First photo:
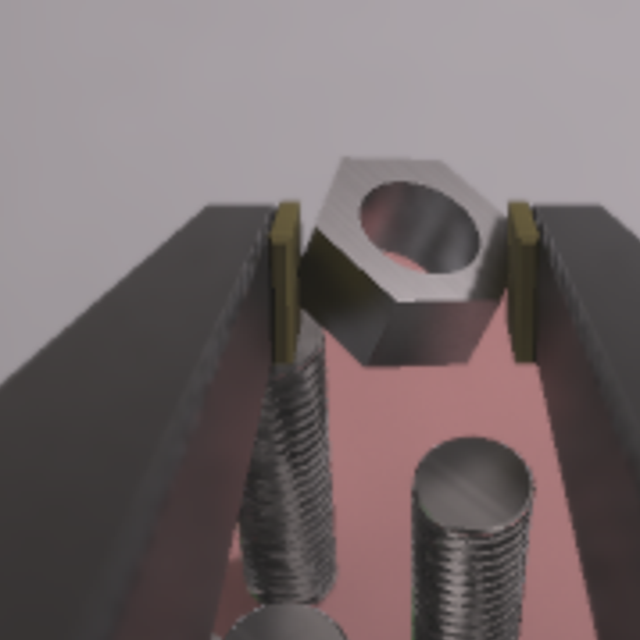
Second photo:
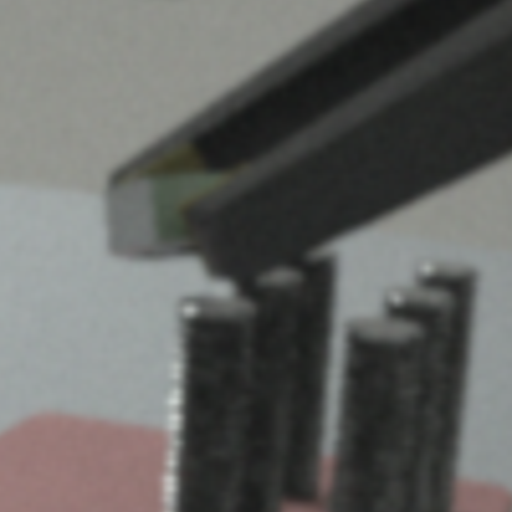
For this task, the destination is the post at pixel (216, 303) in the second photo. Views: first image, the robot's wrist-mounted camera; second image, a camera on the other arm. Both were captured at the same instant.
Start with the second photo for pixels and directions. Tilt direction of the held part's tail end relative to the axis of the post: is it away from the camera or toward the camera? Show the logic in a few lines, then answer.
If it were straight, the held part would be seen about 80° from end-on
It's seen about 97° from end-on
Its tail end leans 97 - 80 = 17° away from the camera, so its bottom points toward the camera
=> Away
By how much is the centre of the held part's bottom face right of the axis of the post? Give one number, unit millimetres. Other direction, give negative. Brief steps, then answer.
Bottom at (180, 251), post at (216, 303)
Gap along the axis ≈ 5.3 mm
Pushed straight on, it lands at (178, 286)
Its miss has a component of 38.7 px left
Scale that way ≈ 6.64 px/mm
Offset = 38.7 / 6.64 = 5.8 mm
=> -5.8
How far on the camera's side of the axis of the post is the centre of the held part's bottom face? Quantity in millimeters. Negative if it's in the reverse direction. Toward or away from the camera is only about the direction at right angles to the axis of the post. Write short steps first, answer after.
The second photo: bottom at (180, 251), post at (216, 303)
The first photo: bottom at (388, 294), post at (267, 333)
Let g be the gap along the axis, d the offset away from the second photo's camera, and s the offset to the right in the second photo
s ≈ -5.8 mm
In the second photo it looks 7.4 mm out along the axis: 0.98 g + 0.2 d = 7.4
In the first photo it looks 12.6 mm across the axis (right is positive): 0.84 d - 0.54 s = 12.6
Solving: g = 5.3 mm, d = 11.3 mm
=> -11.3
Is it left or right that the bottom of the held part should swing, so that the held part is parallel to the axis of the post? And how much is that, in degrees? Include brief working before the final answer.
Bottom at (180, 251)
10 mm back along its center line: (174, 187)
If it were straight, that would be at (183, 186)
The difference has a component of 9.4 px left
At about 6.55 px/mm, that's 9.4 / 6.55 = 1.4 mm
Its tail end leans asin(1.4 / 10) = 8° that way, so its bottom points right
=> 8 degrees left
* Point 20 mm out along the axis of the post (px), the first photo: (254, 193)
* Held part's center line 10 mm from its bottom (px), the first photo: (419, 228)
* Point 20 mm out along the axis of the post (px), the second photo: (223, 167)
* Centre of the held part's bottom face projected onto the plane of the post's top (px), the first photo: (388, 329)
